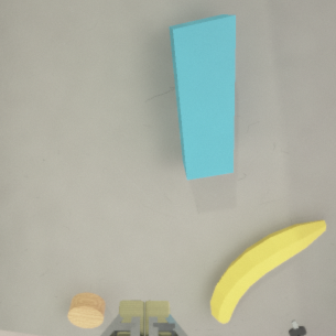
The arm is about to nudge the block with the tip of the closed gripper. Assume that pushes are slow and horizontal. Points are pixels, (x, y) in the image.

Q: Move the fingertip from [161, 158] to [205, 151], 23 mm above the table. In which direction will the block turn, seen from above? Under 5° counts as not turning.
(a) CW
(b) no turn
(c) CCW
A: c
